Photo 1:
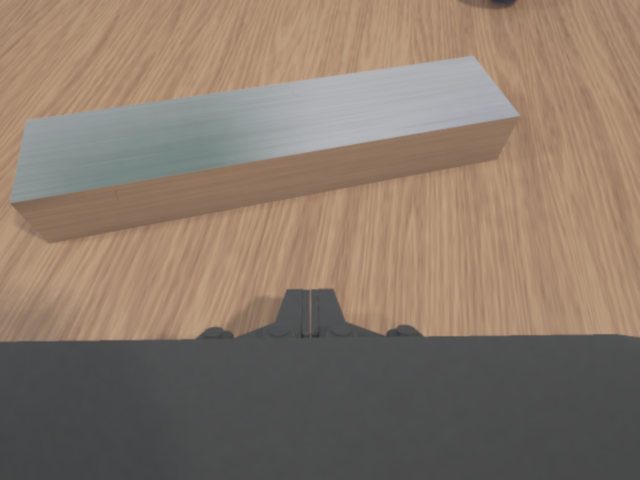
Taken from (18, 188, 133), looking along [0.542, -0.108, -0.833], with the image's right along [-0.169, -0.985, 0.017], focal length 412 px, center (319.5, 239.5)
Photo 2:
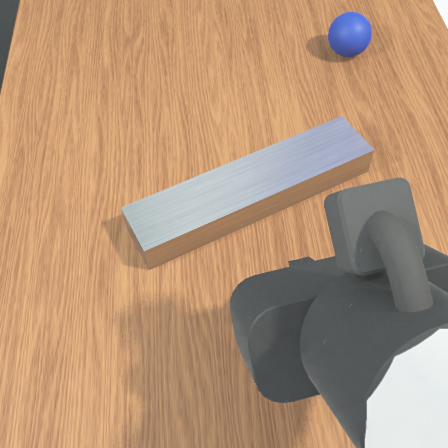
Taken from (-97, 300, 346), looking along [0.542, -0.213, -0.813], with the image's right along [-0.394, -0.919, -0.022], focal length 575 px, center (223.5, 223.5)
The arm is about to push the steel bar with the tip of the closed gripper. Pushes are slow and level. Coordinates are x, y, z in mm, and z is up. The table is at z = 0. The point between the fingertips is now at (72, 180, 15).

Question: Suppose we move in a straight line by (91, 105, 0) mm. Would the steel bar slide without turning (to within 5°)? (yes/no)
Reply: no

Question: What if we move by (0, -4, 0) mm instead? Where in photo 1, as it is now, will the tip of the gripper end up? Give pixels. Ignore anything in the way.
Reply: (324, 300)

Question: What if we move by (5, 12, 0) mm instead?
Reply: (270, 292)
